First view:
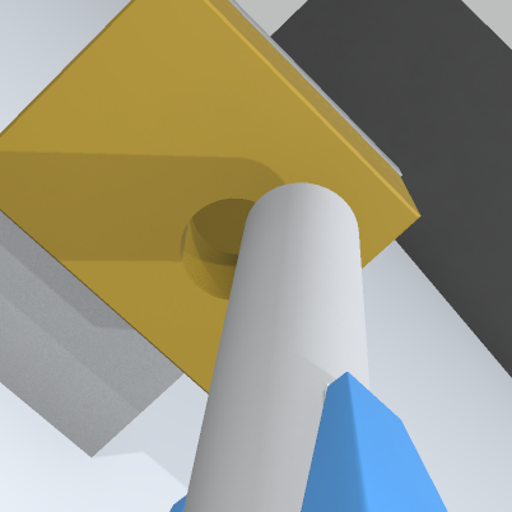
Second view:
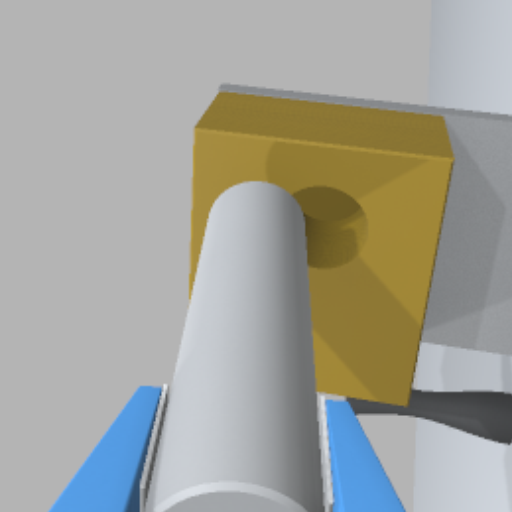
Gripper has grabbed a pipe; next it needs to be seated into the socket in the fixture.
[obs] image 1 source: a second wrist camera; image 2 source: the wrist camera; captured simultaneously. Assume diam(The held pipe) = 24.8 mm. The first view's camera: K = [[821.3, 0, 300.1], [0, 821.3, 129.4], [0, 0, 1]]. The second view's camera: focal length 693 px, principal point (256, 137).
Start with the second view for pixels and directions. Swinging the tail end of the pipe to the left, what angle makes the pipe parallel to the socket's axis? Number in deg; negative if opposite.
7
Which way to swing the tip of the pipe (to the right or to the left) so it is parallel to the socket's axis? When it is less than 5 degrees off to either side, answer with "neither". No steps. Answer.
Right
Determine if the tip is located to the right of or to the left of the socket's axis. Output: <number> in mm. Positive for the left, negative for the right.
17
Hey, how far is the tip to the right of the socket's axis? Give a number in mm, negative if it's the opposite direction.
-17
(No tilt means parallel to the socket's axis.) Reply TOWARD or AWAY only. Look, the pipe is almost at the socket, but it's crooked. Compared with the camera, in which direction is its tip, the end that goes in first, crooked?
AWAY
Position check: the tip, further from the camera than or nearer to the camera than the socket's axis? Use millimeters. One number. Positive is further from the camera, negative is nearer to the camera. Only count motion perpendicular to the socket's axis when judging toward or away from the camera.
-3
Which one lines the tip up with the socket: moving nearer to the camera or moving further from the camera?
Further
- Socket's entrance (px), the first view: (234, 250)
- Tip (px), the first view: (301, 235)
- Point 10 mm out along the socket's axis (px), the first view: (232, 267)
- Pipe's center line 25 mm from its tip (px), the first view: (297, 297)
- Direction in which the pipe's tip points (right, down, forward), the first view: [0.03, -0.34, 0.94]
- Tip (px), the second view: (256, 225)
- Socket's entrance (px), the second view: (321, 228)
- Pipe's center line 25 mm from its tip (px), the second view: (252, 277)
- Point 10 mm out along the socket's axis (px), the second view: (318, 247)
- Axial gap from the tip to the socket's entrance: 12 mm
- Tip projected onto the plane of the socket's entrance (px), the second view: (263, 205)
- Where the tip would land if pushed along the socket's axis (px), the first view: (299, 216)
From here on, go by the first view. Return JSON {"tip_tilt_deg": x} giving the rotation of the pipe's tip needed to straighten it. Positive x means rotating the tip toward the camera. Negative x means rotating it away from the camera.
{"tip_tilt_deg": -6}
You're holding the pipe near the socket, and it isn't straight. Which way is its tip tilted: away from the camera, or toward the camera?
toward
